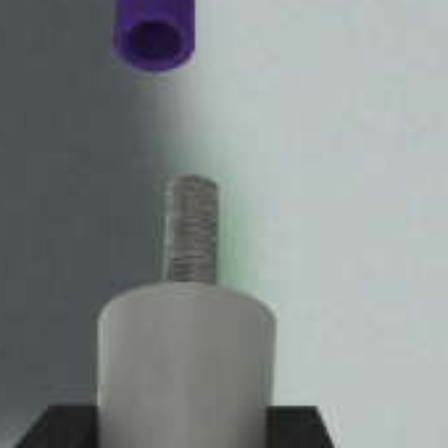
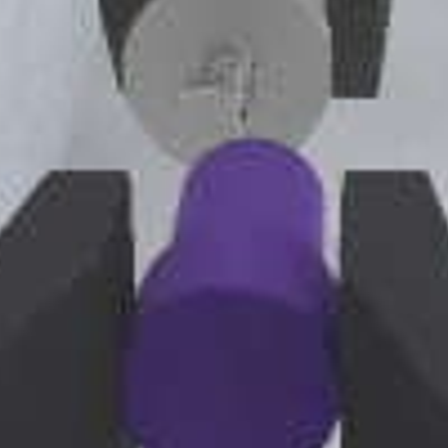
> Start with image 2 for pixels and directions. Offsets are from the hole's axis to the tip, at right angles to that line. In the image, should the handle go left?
No

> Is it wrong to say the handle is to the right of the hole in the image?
Yes

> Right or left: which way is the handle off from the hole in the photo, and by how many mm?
Left, 5.8 mm

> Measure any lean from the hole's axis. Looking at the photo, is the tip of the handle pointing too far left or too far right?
It's pointing too far left.

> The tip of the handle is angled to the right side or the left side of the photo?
It is angled to the left side.

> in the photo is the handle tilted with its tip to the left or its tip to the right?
left

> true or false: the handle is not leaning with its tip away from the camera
true

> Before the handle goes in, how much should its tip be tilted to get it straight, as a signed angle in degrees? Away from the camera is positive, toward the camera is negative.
+2°

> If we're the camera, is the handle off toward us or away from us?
away from us
